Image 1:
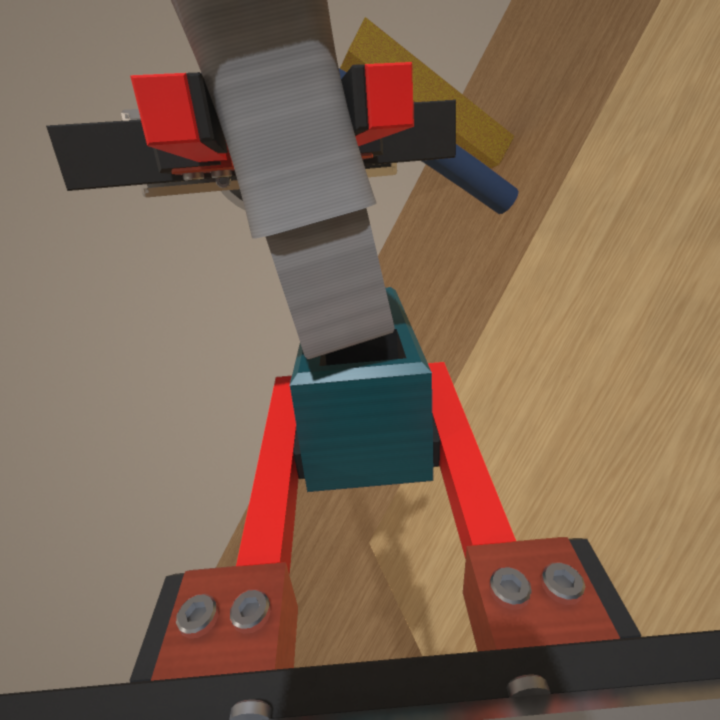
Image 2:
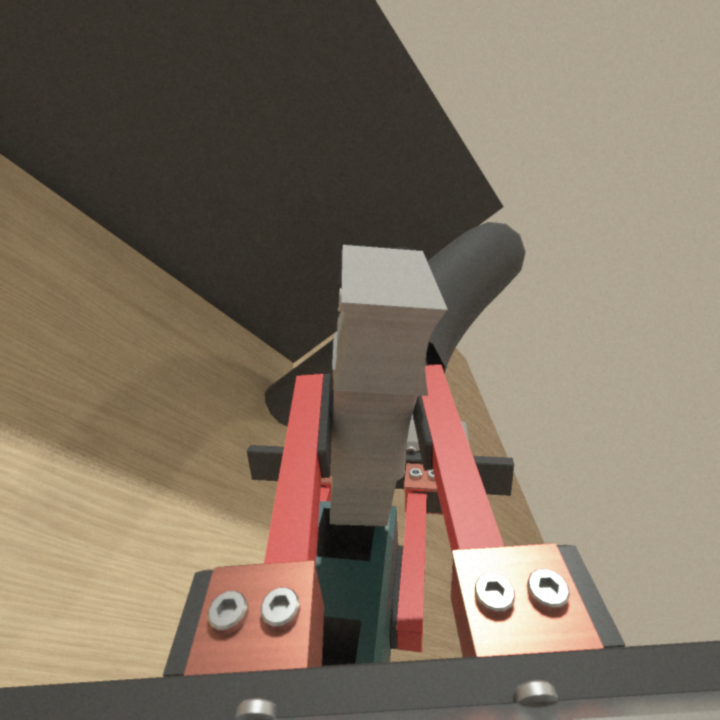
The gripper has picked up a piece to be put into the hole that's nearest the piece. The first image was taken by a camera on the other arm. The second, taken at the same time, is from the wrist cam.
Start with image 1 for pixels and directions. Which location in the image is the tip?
(343, 333)
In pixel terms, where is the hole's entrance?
(361, 345)
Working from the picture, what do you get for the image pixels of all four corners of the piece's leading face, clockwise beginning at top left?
(301, 333), (372, 311), (392, 332), (308, 359)
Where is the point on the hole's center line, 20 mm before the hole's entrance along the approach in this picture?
(353, 259)
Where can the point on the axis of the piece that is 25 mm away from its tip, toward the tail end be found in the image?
(309, 212)
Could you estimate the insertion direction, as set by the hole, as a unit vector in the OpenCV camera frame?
[0.08, 0.91, 0.41]
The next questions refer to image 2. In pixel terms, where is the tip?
(358, 502)
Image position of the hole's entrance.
(345, 532)
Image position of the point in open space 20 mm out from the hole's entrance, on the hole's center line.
(339, 489)
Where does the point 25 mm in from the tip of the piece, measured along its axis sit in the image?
(365, 447)
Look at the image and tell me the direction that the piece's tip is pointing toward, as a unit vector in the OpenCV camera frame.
[-0.09, 0.83, 0.55]
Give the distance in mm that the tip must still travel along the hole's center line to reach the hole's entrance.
6 mm
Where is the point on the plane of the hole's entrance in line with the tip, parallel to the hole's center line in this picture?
(359, 515)
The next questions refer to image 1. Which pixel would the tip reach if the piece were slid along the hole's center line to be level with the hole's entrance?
(346, 359)
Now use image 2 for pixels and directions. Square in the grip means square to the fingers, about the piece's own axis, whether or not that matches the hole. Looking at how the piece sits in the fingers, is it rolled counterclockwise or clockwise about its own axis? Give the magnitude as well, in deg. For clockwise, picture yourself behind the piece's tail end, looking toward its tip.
0°
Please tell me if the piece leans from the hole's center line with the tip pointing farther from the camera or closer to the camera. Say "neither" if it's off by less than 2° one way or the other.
farther
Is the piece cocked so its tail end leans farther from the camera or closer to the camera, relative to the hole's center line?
closer
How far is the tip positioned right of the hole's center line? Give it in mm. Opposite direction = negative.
5
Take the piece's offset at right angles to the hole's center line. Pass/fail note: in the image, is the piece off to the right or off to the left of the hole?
Off to the right
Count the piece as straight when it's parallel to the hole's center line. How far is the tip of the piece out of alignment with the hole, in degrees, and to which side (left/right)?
9 degrees, left
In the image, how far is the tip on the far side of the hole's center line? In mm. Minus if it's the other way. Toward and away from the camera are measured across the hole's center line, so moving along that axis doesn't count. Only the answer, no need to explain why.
6
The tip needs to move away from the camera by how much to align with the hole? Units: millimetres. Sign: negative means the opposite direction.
-6
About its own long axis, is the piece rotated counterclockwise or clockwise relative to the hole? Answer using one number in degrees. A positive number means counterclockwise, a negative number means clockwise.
10
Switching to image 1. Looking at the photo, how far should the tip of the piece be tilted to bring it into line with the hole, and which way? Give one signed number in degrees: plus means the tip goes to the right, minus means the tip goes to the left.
-10°
